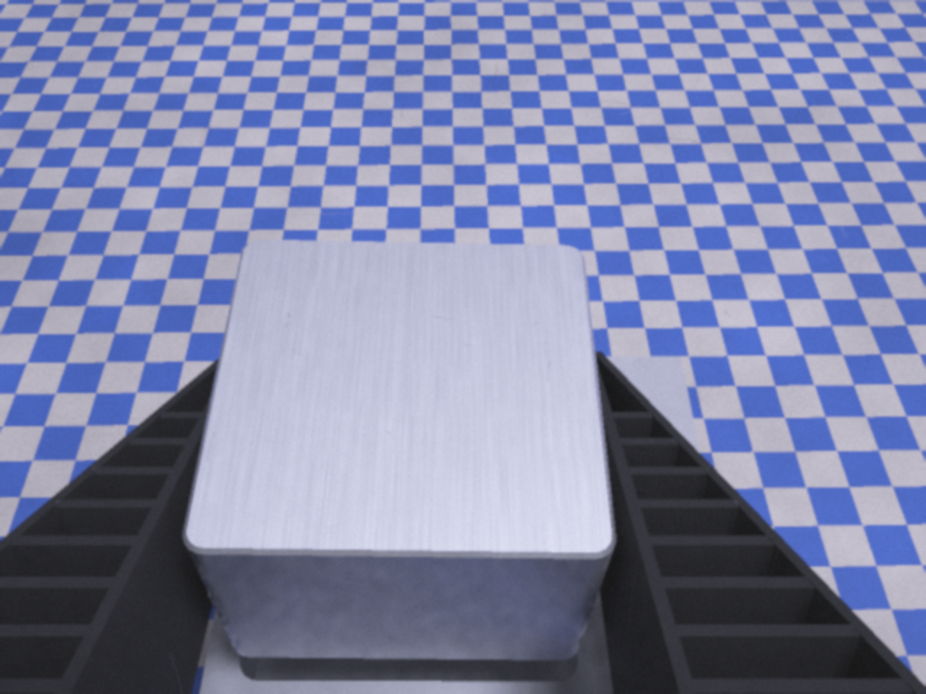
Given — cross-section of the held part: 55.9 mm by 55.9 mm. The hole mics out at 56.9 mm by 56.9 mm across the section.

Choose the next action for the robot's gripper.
Tilt the held part's back end 3° to the far side, pivoting on its lower end. Then push it straight in.
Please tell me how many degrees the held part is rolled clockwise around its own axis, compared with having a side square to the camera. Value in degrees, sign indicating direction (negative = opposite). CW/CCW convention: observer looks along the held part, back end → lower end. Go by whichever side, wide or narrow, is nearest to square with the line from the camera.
4
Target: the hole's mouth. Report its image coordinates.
[414, 529]
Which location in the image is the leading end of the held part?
[412, 503]
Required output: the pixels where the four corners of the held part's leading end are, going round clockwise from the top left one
[277, 377], [556, 381], [577, 657], [234, 654]
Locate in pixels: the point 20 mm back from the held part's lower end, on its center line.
[410, 443]
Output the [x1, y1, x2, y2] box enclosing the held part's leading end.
[234, 377, 577, 657]
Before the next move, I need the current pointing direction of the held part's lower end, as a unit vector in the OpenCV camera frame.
[-0.03, 0.62, 0.79]
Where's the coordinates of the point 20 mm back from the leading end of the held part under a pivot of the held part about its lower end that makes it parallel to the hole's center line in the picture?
[407, 438]
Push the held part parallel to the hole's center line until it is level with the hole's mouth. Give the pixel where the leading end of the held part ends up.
[414, 530]
